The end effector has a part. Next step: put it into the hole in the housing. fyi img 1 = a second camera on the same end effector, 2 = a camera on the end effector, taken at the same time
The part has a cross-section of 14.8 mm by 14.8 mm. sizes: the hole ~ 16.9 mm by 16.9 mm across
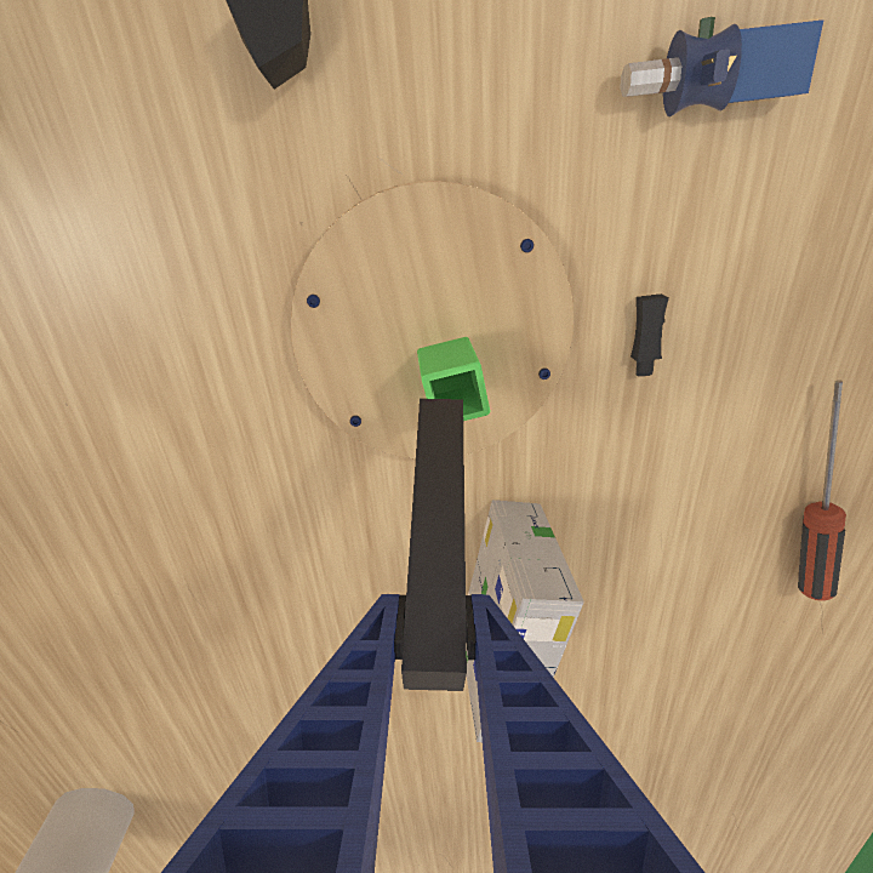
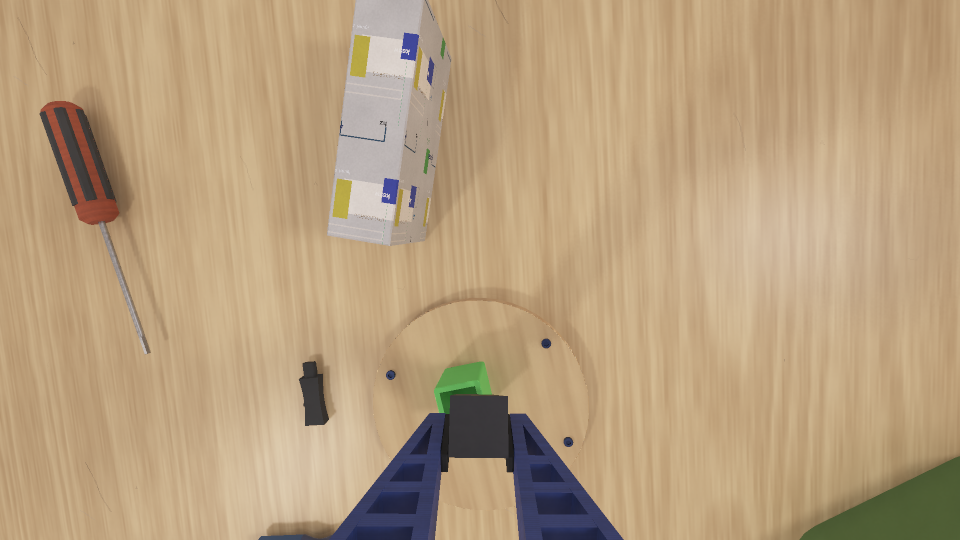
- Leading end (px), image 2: [473, 411]
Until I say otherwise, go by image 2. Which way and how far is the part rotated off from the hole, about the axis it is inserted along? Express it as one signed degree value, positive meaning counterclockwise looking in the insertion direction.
-13.2°
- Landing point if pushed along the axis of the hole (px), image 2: [476, 403]
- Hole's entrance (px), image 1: [456, 396]
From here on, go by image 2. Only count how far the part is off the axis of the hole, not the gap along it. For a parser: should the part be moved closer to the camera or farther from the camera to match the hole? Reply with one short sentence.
It should be moved farther from the camera.
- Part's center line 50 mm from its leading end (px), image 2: [475, 418]
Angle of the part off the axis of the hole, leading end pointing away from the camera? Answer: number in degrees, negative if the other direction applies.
21.2
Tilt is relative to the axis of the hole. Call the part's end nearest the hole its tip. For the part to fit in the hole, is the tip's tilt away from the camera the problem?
Yes
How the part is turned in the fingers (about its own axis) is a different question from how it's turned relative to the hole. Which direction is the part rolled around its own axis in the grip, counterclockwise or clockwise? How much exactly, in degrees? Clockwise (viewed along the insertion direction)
Clockwise, 0.5°
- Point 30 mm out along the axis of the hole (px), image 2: [451, 436]
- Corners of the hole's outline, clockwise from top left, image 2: [439, 392], [475, 386], [483, 421], [447, 427]
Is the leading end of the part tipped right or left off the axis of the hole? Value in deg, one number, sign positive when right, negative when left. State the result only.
-0.6
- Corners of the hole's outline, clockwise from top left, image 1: [429, 381], [474, 369], [483, 410], [439, 421]
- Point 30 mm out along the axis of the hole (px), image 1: [468, 435]
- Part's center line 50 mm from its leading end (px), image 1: [437, 540]
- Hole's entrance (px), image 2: [461, 407]
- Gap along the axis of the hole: 10.0 mm
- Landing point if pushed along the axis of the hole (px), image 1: [438, 402]
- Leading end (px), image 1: [441, 414]
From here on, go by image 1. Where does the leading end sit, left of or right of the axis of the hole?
Left
